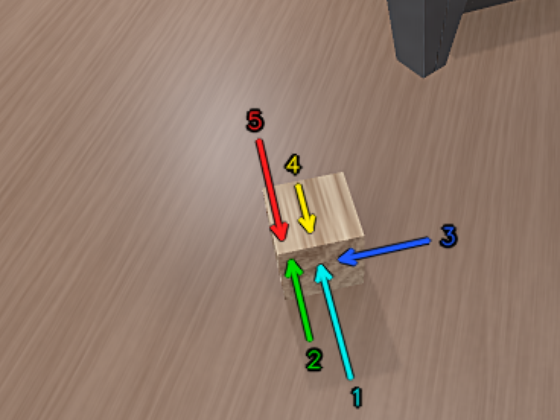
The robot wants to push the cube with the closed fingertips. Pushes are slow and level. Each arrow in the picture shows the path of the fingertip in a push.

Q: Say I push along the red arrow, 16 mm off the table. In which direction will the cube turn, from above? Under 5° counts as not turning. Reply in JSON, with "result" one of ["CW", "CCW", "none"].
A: {"result": "CCW"}
